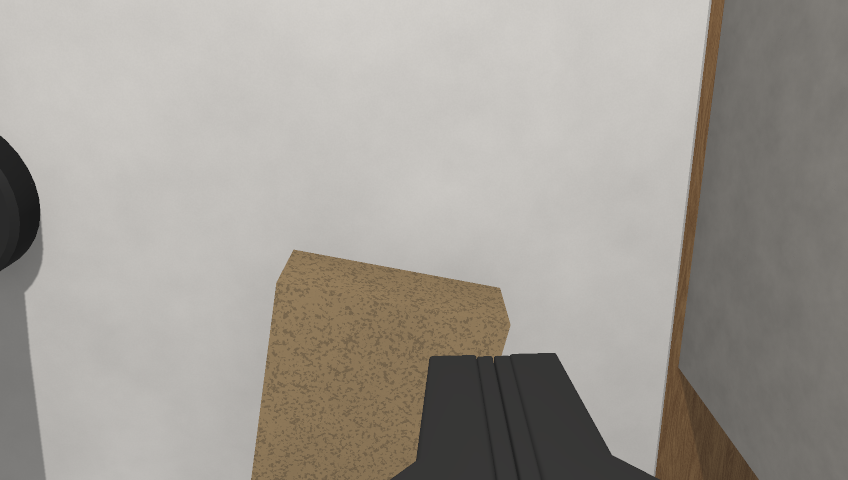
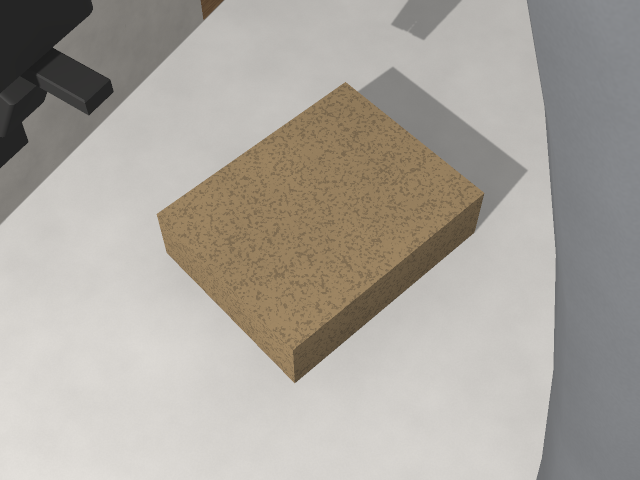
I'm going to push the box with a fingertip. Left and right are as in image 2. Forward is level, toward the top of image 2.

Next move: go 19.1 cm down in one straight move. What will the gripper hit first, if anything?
Nothing
